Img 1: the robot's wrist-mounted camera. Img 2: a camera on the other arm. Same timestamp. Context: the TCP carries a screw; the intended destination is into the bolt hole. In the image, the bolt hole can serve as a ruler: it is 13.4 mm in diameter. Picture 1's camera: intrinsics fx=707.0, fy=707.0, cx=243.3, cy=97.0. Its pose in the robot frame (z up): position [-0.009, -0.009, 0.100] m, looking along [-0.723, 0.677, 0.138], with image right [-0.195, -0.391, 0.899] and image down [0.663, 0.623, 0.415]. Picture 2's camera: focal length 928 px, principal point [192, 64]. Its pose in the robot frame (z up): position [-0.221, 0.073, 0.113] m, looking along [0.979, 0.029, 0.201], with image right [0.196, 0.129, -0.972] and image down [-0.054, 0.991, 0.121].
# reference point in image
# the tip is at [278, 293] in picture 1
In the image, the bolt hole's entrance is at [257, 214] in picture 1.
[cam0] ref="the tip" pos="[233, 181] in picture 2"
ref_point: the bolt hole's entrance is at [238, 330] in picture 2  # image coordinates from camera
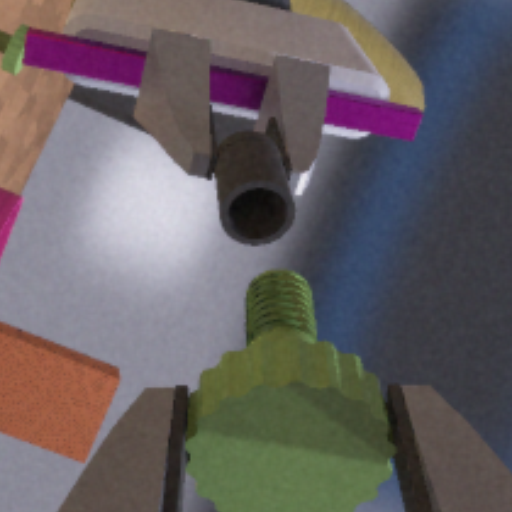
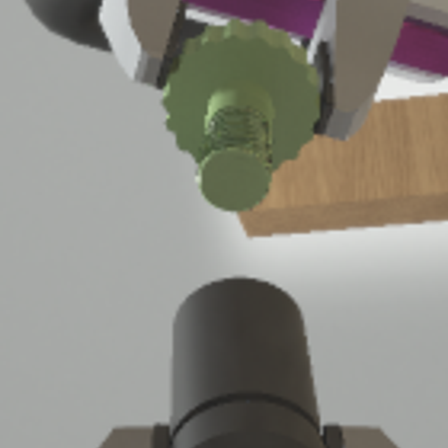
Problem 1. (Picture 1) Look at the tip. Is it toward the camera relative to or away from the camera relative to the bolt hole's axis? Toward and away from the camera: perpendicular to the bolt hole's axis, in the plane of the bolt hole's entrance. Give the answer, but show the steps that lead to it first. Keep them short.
Picture 1: tip at [278, 293], bolt hole at [257, 214]
Picture 2: tip at [233, 181], bolt hole at [238, 330]
Let g be the gap along the axis, d the offset away from picture 1's camera, and s the offset to the right in picture 1
s ≈ 0.7 mm
In picture 1 it looks 14.5 mm out along the axis: 0.56 g + 0.83 d = 14.5
In picture 2 it looks 22.2 mm out along the axis: 0.66 g - 0.65 d + 0.37 s = 22.2
Solving: g = 30.3 mm, d = -3.0 mm
Answer: Toward

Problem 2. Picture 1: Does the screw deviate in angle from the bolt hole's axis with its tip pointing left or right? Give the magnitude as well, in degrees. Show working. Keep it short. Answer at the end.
Tip at [278, 293]
30 mm back along its center line: [288, 435]
If it were straight, that would be at [308, 434]
The difference has a component of 20.1 px left
At about 7.1 px/mm, that's 20.1 / 7.1 = 2.8 mm
Its rear end leans asin(2.8 / 30) = 5° that way, so its tip points right
Answer: Right, 5°
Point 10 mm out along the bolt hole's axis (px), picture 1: [263, 241]
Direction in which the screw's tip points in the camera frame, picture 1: [0.00, -0.41, 0.91]
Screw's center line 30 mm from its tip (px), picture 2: [241, 98]
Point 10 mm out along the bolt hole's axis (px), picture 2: [235, 280]
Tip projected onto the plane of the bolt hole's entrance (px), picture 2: [243, 311]
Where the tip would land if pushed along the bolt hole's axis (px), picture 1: [258, 202]

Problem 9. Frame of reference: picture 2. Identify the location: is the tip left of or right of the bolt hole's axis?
Right

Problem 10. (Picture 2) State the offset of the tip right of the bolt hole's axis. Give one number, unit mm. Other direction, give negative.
+0.8
